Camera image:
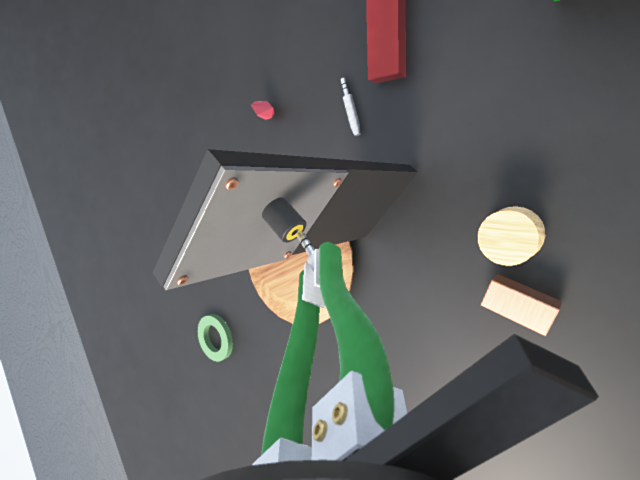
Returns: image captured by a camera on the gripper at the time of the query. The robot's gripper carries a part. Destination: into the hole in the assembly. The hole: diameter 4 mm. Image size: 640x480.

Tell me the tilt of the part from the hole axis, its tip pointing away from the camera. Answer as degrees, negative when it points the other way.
11

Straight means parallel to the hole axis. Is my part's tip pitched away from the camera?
Yes.

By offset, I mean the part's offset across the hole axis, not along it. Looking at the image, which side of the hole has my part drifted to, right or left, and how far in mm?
Right, 1.3 mm

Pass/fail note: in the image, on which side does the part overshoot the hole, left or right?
Right

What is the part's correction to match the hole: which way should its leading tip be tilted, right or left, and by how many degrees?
Left, 8 degrees

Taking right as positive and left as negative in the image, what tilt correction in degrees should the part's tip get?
-8°

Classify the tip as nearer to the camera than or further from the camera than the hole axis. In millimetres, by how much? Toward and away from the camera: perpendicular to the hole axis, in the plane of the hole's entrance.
3.5 mm further

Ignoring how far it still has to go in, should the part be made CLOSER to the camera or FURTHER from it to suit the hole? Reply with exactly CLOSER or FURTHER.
CLOSER
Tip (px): (299, 233)
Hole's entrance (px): (294, 232)
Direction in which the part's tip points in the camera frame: [-0.47, -0.72, 0.51]
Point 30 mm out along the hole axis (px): (340, 284)

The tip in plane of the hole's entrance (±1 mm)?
Yes
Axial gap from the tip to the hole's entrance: 0.4 mm
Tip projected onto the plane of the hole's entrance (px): (299, 232)
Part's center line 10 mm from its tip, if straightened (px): (314, 249)
